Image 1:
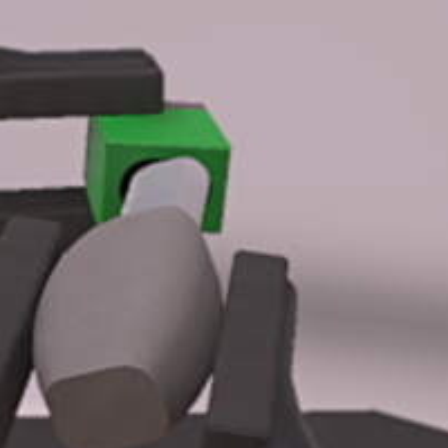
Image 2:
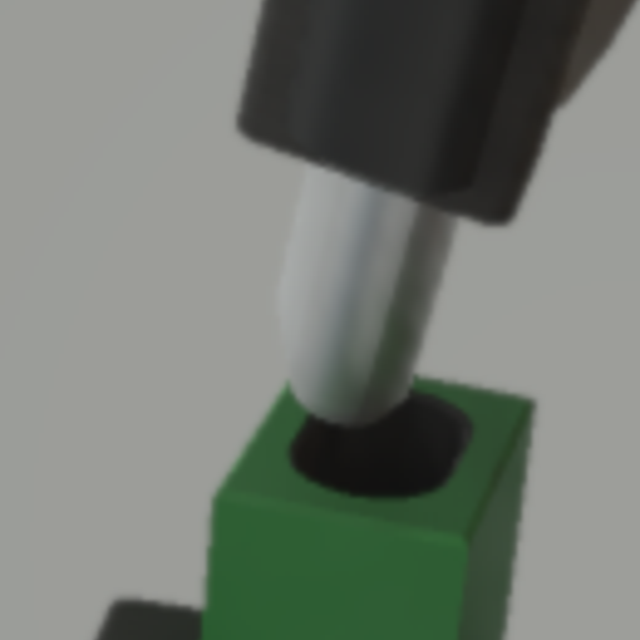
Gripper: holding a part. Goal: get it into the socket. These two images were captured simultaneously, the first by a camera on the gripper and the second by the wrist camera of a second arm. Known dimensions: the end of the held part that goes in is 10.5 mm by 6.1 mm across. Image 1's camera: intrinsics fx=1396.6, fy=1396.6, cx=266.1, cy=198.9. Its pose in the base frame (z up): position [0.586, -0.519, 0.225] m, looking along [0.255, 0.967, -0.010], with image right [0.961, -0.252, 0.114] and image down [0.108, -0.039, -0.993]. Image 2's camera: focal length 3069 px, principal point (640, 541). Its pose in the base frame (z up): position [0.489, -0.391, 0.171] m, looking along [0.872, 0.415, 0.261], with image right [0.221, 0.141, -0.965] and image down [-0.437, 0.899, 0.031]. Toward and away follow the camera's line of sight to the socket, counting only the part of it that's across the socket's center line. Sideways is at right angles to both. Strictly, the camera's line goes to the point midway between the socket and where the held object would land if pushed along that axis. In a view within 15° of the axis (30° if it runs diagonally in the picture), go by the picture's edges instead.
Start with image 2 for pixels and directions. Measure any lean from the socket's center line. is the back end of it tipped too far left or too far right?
right
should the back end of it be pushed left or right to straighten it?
left
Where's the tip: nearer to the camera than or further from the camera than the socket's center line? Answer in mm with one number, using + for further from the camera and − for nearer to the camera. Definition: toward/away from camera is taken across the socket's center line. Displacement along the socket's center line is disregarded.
+1
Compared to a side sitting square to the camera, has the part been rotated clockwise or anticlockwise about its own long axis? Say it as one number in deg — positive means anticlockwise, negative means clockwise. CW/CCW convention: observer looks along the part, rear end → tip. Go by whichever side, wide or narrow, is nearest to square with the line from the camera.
+18
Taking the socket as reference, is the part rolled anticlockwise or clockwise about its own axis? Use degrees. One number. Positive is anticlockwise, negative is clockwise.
+25
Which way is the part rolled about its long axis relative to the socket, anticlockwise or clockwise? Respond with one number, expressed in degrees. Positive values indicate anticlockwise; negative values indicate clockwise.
+25
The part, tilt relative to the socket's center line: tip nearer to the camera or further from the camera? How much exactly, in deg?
Further, 16°
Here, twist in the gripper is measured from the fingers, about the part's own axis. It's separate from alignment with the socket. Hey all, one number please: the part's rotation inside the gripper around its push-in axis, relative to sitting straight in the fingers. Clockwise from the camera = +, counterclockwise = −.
-25°
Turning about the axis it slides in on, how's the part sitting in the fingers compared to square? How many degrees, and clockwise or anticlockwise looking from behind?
25 degrees anticlockwise
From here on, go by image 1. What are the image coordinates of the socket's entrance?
(165, 188)
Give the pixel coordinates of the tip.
(172, 178)
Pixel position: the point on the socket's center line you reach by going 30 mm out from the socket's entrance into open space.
(203, 269)
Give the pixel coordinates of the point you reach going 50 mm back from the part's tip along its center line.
(109, 400)
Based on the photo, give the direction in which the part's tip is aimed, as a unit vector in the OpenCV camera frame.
[0.06, -0.46, 0.89]
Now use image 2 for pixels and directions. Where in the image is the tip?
(337, 363)
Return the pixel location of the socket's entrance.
(382, 440)
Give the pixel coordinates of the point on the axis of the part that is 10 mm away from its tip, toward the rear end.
(378, 209)
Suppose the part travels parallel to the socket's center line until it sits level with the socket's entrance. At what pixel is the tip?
(330, 429)
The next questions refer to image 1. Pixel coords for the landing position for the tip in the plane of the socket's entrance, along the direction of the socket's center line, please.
(167, 169)
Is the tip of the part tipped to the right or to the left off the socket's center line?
Right
